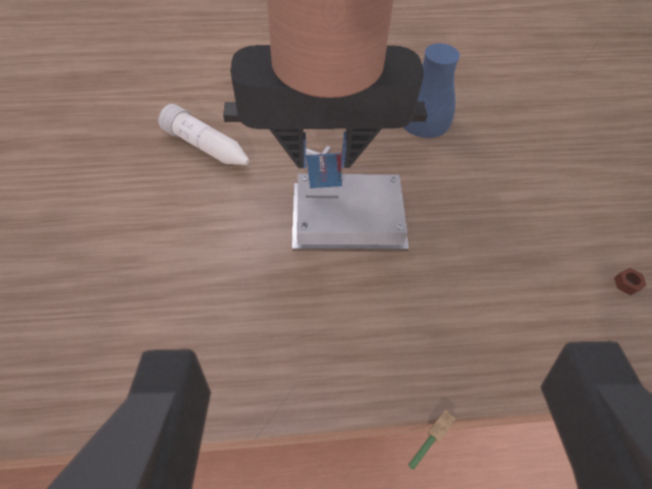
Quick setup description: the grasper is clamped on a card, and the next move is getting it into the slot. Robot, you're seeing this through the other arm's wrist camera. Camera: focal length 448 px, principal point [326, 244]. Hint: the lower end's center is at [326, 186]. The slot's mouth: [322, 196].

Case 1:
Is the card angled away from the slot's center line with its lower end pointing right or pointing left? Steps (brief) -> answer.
Lower end at [326, 186]
30 mm back along its center line: [323, 156]
If it were straight, that would be at [327, 157]
The difference has a component of 3.5 px left
At about 1.46 px/mm, that's 3.5 / 1.46 = 2.4 mm
Its tail end leans asin(2.4 / 30) = 5° that way, so its lower end points right
Answer: Right

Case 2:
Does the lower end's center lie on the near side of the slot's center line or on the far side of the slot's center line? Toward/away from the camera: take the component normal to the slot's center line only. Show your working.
Lower end at [326, 186], slot at [322, 196]
Gap along the axis ≈ 8.6 mm
Pushed straight in, it lands at [325, 194]
Its miss has a component of 2.3 px to the far side
Scale that way ≈ 1.02 px/mm
Offset = 2.3 / 1.02 = 2.3 mm
Answer: Far side

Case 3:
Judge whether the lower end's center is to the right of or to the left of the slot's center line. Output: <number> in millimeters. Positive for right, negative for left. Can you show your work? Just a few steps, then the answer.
Lower end at [326, 186], slot at [322, 196]
Gap along the axis ≈ 8.6 mm
Pushed straight in, it lands at [325, 194]
Its miss has a component of 3.1 px right
Scale that way ≈ 1.32 px/mm
Offset = 3.1 / 1.32 = 2.3 mm
Answer: 2.3
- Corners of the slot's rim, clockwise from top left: [306, 194], [338, 194], [338, 197], [306, 197]
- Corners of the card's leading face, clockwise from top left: [309, 186], [342, 184], [342, 186], [309, 188]
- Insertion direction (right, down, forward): [-0.03, 0.55, 0.83]
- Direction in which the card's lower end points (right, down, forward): [0.05, 0.58, 0.81]
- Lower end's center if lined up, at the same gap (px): [322, 188]
